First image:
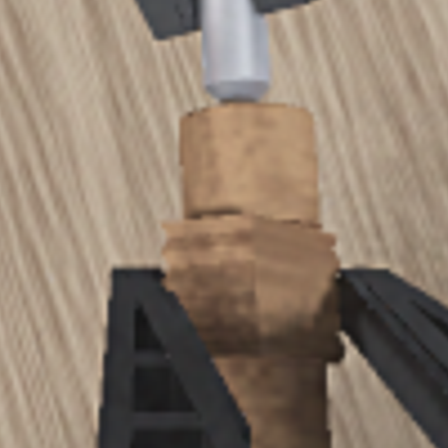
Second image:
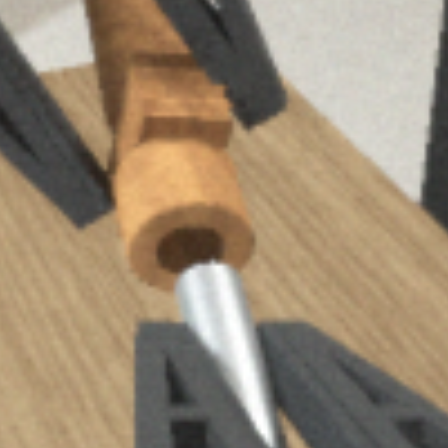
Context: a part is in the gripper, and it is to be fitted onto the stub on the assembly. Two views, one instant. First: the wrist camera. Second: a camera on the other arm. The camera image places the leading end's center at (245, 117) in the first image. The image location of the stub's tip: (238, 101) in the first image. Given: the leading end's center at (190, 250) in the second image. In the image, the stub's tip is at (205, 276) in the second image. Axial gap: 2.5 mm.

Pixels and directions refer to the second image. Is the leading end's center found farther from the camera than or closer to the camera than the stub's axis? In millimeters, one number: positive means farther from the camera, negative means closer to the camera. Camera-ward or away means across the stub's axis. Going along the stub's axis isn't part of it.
-2.2

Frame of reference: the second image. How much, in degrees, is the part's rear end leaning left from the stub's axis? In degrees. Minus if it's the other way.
-1
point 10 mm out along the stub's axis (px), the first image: (244, 186)
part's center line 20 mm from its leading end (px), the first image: (255, 294)
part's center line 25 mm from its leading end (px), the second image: (159, 119)
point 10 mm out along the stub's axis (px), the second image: (190, 219)
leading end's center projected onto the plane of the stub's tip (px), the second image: (194, 265)
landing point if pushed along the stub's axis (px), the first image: (244, 96)

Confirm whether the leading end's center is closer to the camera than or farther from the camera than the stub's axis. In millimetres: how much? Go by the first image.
2.3 mm closer
